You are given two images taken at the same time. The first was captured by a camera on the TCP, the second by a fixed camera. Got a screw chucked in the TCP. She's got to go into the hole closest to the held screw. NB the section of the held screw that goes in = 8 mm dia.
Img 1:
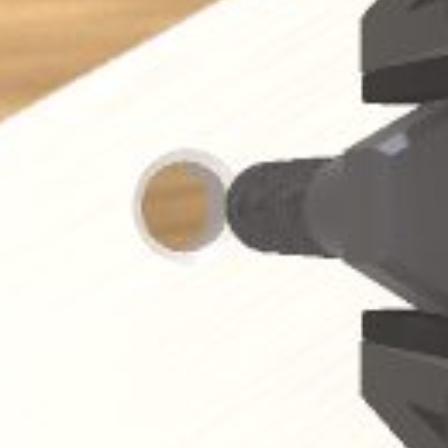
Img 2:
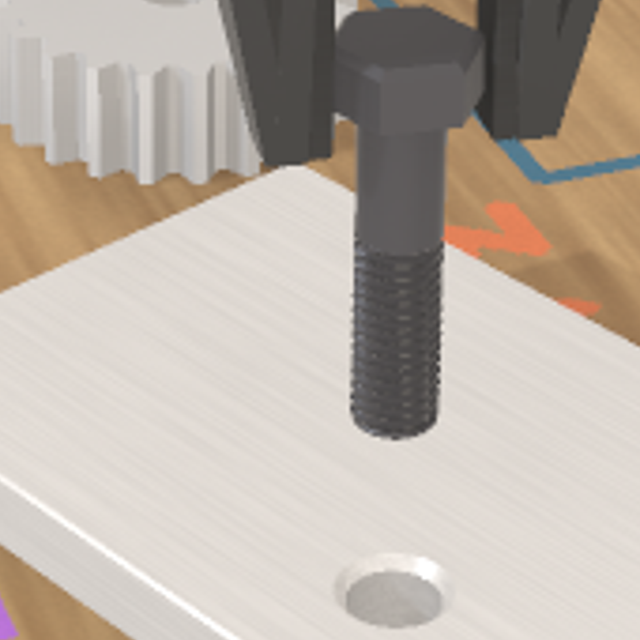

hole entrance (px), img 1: [188, 206]
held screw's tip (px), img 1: [267, 207]
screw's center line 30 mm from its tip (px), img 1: [417, 207]
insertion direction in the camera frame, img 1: [-0.24, 0.00, 0.97]
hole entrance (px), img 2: [394, 589]
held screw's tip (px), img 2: [394, 416]
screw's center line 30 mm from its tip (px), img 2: [402, 120]
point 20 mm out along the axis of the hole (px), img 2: [399, 404]
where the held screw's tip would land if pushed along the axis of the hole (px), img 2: [390, 579]
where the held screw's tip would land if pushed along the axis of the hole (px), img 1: [205, 207]
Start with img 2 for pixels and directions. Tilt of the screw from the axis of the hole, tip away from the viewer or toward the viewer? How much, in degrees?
0°
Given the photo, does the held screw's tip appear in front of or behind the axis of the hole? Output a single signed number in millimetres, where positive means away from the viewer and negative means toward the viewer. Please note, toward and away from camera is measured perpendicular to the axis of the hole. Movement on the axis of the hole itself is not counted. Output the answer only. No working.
+1.6
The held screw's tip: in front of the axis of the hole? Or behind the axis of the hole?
behind
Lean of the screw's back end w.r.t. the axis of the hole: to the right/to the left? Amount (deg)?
0°
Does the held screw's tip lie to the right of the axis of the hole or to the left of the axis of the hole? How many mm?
left, 0.4 mm
